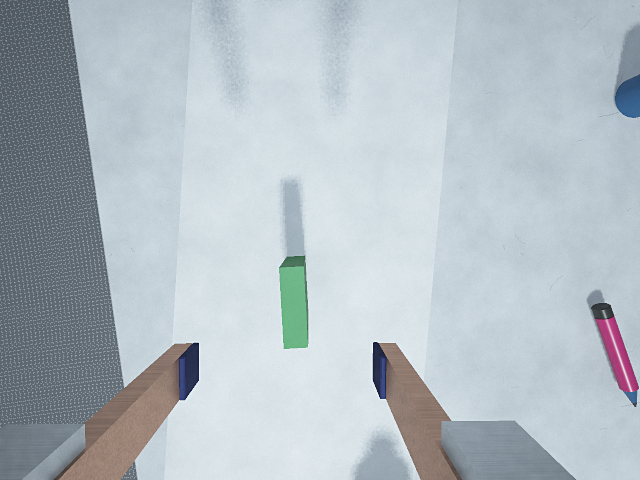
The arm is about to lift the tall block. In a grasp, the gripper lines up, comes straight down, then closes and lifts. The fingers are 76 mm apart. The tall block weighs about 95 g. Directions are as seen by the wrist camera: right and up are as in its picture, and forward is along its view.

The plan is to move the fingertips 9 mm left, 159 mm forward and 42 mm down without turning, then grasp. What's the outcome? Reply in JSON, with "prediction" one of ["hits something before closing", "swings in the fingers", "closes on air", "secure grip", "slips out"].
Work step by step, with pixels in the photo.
Open fingertips: (249, 347) and (335, 347)
Their height above the table: 46 mm
Way in: clear.
Between the pads: nothing. They close 5 mm to the side of it.
Answer: {"prediction": "closes on air"}
